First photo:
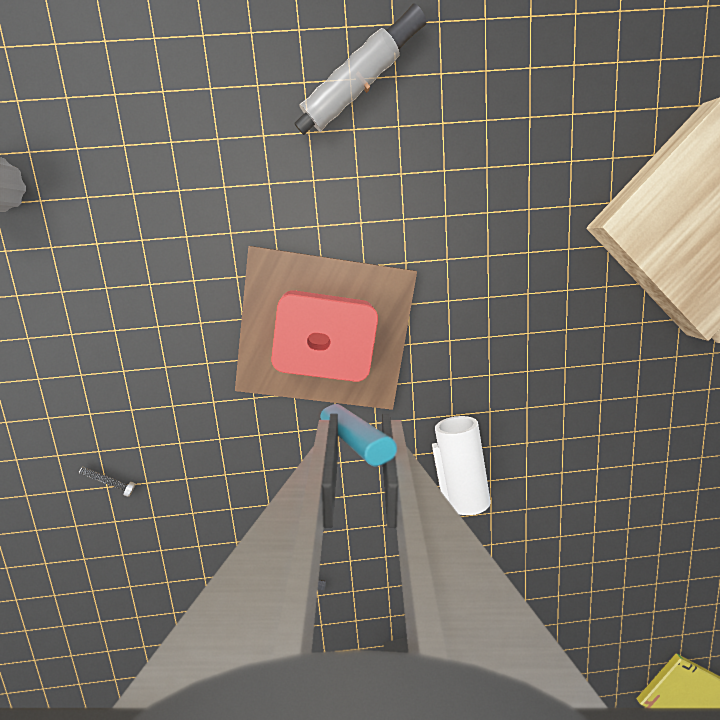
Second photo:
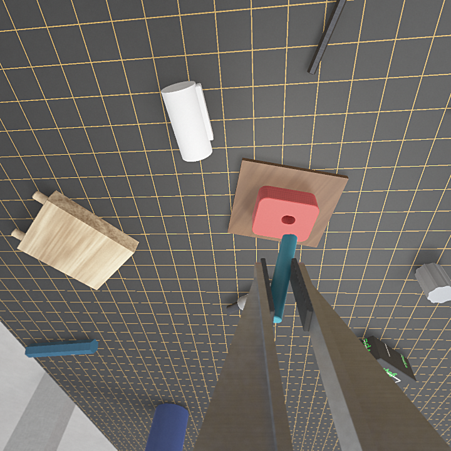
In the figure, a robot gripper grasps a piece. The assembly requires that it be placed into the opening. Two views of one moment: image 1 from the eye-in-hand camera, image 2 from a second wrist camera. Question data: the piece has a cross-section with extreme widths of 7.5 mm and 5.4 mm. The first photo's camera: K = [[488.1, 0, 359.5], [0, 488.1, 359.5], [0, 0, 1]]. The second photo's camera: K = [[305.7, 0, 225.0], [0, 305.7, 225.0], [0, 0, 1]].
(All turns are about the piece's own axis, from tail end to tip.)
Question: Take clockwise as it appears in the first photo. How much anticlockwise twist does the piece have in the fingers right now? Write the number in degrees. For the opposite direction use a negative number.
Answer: 22

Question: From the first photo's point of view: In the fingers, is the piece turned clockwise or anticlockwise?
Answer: anticlockwise

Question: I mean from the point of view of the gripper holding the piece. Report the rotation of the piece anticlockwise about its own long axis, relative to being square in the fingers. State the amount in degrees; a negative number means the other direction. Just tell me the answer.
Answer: 22
